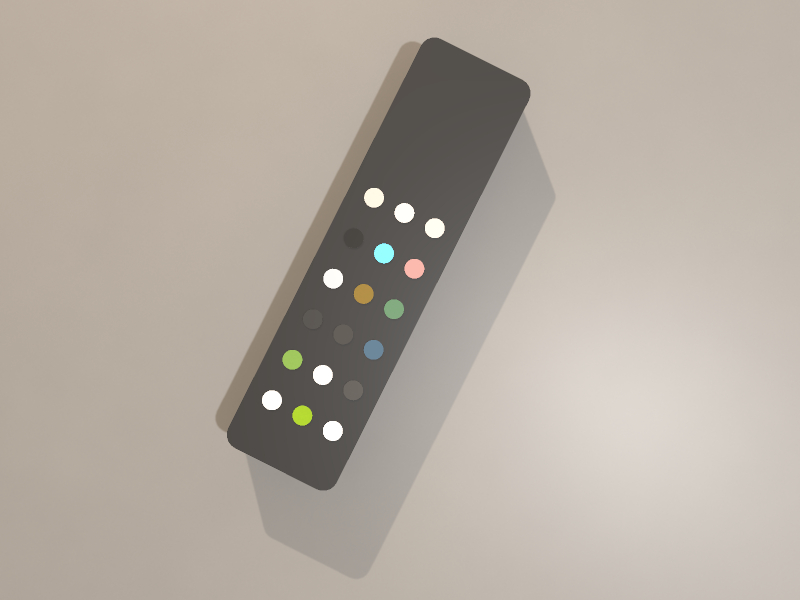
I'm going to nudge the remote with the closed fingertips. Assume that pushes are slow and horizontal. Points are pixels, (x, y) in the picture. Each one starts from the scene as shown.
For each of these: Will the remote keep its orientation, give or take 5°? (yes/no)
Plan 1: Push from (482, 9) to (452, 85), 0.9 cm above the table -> yes
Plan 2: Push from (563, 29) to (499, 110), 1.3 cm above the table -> yes
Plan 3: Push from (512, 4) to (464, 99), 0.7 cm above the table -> yes
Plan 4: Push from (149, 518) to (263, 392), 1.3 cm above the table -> yes
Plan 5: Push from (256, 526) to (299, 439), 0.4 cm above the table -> yes
